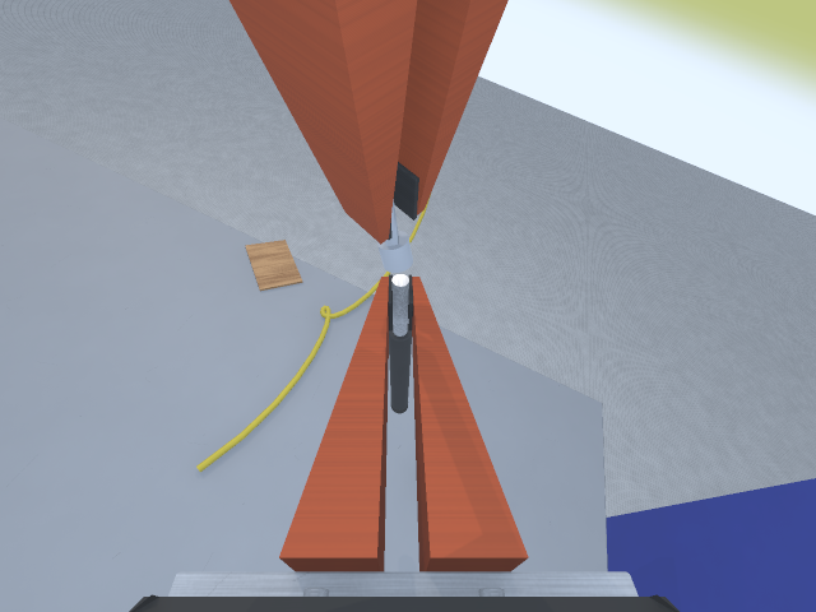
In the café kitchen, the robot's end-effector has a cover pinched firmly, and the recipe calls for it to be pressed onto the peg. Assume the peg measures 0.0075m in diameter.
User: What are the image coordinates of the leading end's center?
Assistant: (398, 263)

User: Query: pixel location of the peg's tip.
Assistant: (400, 280)

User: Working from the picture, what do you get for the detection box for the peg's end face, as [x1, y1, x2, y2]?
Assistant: [392, 273, 409, 286]

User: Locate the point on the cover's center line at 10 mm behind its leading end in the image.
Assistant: (393, 242)

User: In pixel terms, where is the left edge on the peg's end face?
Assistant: (392, 280)

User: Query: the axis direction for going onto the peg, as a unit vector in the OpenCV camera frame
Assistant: [0.00, 0.62, 0.78]

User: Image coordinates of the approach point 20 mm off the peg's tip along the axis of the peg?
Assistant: (401, 245)

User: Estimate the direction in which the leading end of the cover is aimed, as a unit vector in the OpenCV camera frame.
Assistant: [0.19, 0.68, 0.71]

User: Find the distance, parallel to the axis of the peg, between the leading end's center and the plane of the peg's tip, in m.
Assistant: 0.0156 m

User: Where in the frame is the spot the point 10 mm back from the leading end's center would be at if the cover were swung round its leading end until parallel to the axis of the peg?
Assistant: (398, 243)

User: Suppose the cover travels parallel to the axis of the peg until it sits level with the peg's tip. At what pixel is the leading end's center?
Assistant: (398, 289)

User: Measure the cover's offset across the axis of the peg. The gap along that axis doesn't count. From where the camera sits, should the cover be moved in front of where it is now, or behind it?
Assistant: behind

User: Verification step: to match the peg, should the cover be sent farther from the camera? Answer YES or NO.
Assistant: YES

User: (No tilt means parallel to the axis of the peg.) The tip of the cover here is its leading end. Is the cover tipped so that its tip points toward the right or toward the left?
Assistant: Its tip points toward the right.

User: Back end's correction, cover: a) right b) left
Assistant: a
